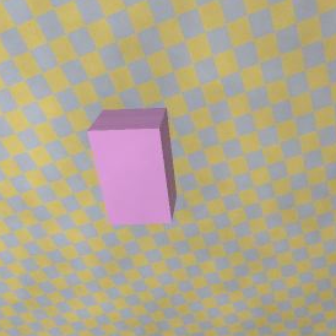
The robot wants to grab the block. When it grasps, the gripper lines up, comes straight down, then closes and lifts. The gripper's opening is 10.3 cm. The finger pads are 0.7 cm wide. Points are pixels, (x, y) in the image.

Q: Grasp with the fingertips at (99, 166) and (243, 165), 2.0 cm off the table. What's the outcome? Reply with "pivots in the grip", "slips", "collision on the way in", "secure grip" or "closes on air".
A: secure grip
